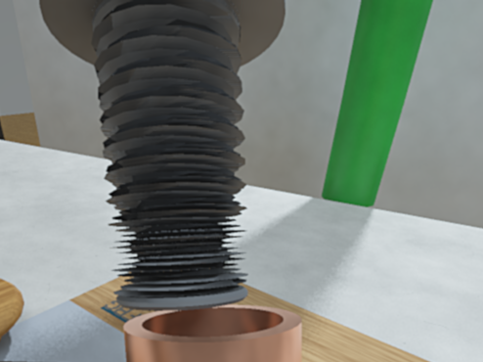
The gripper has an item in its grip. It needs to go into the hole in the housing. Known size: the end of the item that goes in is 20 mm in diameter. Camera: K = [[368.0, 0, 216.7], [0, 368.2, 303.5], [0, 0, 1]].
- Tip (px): (183, 300)
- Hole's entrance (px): (212, 319)
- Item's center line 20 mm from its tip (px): (175, 159)
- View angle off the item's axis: 82.1°
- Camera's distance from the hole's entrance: 5.6 cm
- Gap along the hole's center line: 0.003 m
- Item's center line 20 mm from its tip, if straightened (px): (175, 158)
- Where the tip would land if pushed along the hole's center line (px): (184, 322)
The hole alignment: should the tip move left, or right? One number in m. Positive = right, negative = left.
0.004
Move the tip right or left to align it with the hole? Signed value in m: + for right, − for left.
0.004
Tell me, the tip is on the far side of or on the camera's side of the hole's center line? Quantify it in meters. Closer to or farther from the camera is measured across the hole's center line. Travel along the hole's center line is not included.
0.001 m to the camera's side
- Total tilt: 0.5°
